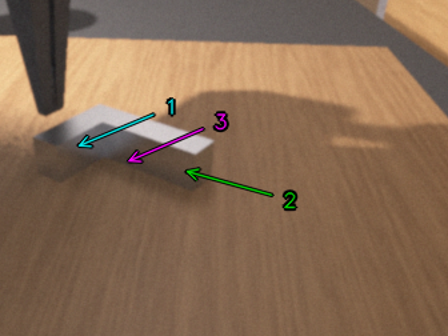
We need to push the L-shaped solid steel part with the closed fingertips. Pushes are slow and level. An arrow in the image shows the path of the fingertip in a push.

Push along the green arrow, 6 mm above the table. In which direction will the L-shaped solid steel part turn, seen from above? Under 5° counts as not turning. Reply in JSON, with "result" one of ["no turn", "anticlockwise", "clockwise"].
{"result": "no turn"}
